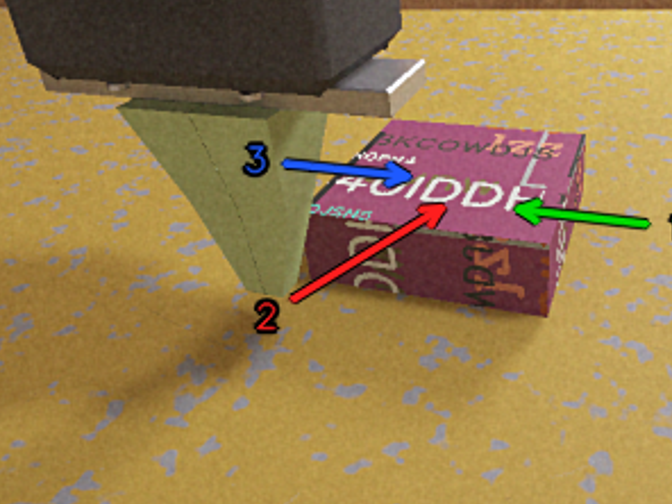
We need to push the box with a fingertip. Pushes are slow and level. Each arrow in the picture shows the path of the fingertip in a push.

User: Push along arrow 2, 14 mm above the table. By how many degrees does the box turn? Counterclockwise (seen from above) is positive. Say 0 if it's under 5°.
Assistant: 0
